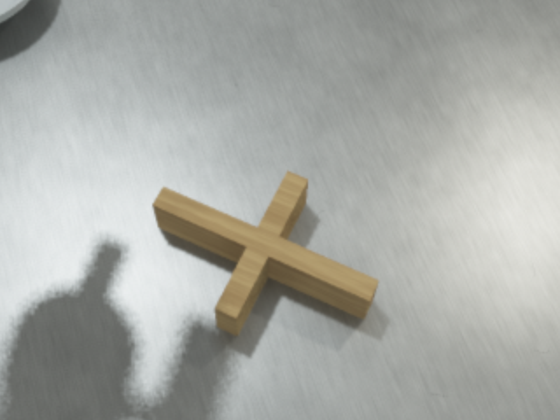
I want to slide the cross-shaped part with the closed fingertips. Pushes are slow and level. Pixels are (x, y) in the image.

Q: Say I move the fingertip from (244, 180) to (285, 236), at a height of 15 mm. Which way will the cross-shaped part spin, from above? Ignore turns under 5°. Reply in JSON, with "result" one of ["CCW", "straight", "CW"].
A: {"result": "CW"}

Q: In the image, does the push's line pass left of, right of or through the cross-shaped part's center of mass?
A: Right of it

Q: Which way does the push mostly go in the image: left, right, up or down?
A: down
